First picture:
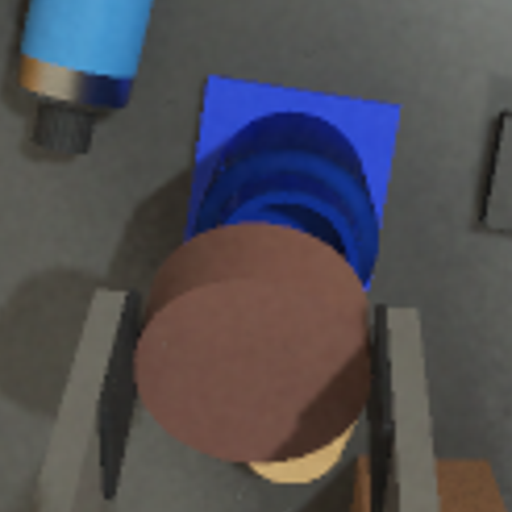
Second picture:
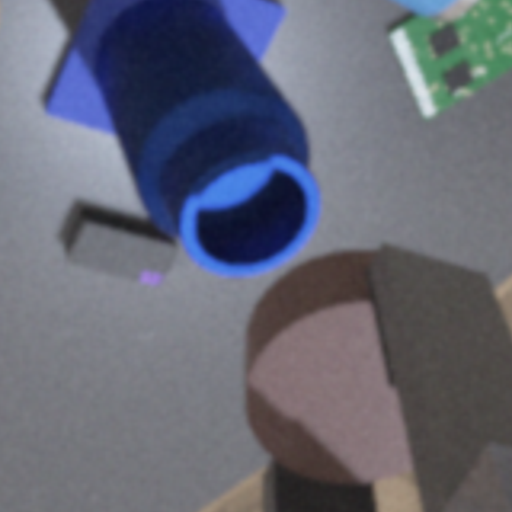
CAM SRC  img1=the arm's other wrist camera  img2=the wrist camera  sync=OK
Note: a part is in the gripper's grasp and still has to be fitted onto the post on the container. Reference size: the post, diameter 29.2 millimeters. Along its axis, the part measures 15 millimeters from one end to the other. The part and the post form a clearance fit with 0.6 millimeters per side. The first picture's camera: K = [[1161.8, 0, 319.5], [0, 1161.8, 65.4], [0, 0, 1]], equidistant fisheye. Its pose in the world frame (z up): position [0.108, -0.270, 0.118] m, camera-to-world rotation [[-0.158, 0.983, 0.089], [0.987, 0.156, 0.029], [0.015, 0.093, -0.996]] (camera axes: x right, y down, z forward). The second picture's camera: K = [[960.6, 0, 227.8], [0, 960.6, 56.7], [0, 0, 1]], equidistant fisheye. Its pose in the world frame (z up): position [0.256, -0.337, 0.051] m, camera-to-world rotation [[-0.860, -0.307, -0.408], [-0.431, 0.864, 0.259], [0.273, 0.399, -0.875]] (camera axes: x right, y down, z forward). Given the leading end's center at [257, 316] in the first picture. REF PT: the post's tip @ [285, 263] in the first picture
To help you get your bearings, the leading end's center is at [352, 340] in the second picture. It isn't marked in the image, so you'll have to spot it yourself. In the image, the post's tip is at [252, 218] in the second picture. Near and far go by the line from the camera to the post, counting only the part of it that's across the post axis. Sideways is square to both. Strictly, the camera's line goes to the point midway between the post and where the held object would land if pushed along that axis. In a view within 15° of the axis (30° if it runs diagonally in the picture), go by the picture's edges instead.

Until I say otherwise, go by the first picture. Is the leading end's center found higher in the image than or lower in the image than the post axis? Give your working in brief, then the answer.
Leading end at [257, 316], post at [285, 263]
Gap along the axis ≈ 42.3 mm
Pushed straight on, it lands at [266, 249]
Its miss has a component of 14.3 px up in the image
Scale that way ≈ 5.03 px/mm
Offset = 14.3 / 5.03 = 2.8 mm
Answer: Higher
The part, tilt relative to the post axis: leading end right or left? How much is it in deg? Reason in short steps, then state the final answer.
Leading end at [257, 316]
10 mm back along its center line: [254, 354]
If it were straight, that would be at [255, 336]
The difference has a component of 1.5 px left
At about 6.75 px/mm, that's 1.5 / 6.75 = 0.2 mm
Its tail end leans asin(0.2 / 10) = 1° that way, so its leading end points right
Answer: Right, 1 degree
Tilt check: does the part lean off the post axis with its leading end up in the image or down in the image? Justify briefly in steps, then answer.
Leading end at [257, 316]
10 mm back along its center line: [254, 354]
If it were straight, that would be at [255, 336]
The difference has a component of 19.5 px down in the image
At about 6.32 px/mm, that's 19.5 / 6.32 = 3.1 mm
Its tail end leans asin(3.1 / 10) = 18° that way, so its leading end points up in the image
Answer: Up
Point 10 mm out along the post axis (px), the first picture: [284, 277]
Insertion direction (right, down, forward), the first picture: [-0.01, -0.09, 1.00]
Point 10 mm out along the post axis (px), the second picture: [267, 246]
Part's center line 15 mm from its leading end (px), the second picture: [361, 397]
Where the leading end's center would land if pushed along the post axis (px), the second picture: [270, 204]
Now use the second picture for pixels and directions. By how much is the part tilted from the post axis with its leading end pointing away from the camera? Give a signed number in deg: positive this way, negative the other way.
13
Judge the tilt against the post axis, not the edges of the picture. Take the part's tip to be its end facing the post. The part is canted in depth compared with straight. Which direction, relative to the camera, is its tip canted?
Away from the camera
